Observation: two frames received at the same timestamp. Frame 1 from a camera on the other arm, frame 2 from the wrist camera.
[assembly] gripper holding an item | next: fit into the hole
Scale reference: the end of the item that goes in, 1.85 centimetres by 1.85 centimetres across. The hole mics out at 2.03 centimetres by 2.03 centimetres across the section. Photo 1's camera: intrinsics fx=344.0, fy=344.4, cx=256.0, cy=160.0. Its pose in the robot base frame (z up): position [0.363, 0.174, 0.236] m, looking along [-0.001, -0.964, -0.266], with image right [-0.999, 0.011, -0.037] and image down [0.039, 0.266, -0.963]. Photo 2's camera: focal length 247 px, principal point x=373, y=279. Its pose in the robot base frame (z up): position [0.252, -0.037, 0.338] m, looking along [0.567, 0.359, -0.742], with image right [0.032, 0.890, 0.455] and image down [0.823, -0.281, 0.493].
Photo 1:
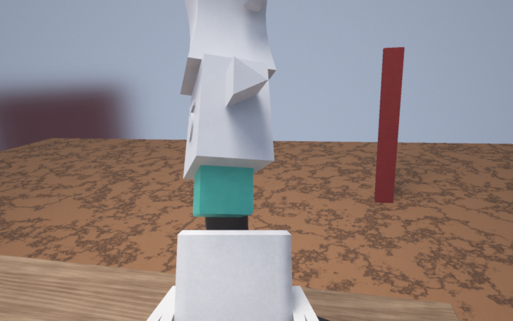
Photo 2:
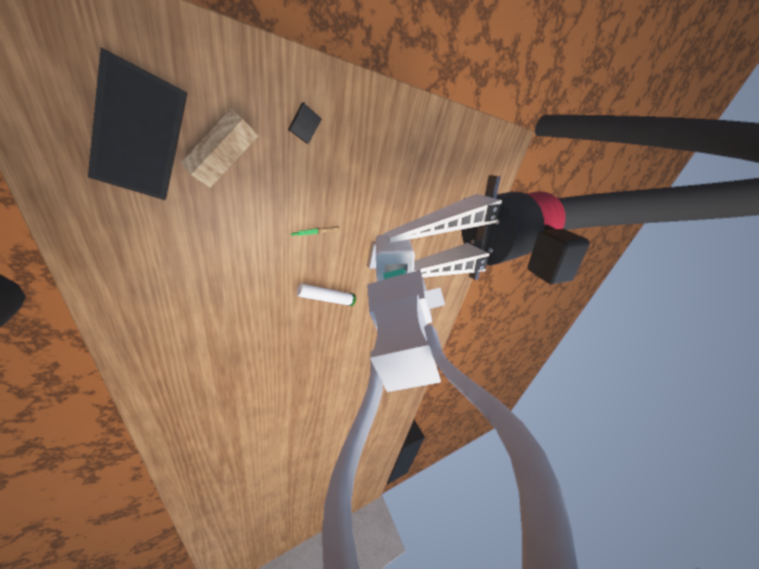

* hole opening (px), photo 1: x=226, y=230
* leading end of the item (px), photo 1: x=221, y=215
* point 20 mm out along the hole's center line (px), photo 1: x=227, y=174
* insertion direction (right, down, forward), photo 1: [0.00, 0.98, -0.20]
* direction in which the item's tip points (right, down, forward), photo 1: [0.00, 0.98, -0.22]
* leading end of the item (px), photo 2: x=396, y=278
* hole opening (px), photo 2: x=396, y=273
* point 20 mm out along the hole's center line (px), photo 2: x=398, y=286
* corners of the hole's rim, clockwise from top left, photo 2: x=384, y=264, x=407, y=263, x=407, y=282, x=385, y=283
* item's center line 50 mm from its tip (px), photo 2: x=400, y=315
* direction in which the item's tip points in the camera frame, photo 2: [0.02, -0.54, 0.84]
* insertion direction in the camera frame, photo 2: [0.00, -0.53, 0.84]
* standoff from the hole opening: 5.2 mm
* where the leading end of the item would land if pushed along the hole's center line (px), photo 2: x=395, y=275
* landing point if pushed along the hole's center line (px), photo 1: x=221, y=230

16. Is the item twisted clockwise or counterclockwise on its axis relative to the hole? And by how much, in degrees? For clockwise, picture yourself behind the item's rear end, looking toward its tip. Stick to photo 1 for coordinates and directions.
counterclockwise, 17°

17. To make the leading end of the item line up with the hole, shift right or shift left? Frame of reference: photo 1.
right

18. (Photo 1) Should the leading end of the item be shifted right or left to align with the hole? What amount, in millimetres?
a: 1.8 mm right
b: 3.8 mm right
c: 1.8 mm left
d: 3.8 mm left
a

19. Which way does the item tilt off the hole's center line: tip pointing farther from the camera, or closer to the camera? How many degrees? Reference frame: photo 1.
closer, 1°

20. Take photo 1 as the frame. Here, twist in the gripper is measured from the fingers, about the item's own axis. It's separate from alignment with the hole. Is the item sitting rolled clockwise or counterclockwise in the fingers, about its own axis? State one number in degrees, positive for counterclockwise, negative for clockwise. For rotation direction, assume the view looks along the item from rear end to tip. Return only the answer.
-15

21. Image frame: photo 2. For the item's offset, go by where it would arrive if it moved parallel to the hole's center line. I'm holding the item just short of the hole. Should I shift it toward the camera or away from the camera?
I should shift it toward the camera.

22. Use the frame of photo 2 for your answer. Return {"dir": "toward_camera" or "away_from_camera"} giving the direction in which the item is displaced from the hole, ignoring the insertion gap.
{"dir": "away_from_camera"}

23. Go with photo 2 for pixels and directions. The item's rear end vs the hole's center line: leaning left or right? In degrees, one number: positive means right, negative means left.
-1
